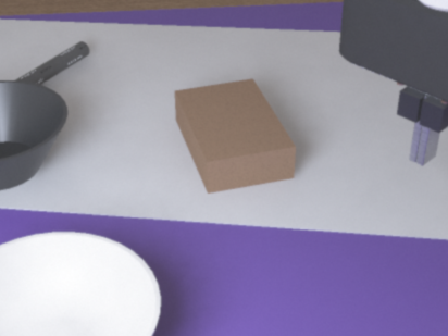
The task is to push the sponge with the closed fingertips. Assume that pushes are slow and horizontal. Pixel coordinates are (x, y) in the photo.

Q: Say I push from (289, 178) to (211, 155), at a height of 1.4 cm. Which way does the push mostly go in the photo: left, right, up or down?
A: left

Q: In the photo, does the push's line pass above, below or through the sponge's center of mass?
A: Below it

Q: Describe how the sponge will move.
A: It slides, and turns clockwise by about 25° (seen from above).
